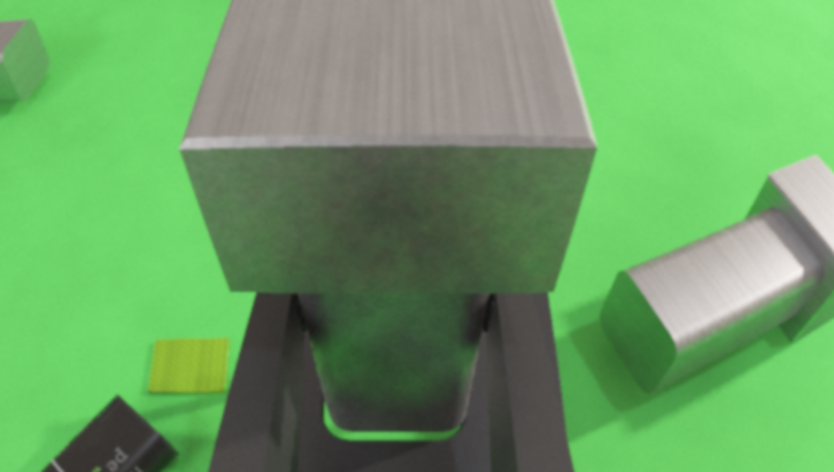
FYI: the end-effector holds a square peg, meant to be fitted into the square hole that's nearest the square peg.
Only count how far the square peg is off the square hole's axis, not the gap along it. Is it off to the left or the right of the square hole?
right
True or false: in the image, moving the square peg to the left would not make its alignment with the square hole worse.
True
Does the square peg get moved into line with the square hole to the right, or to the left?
left
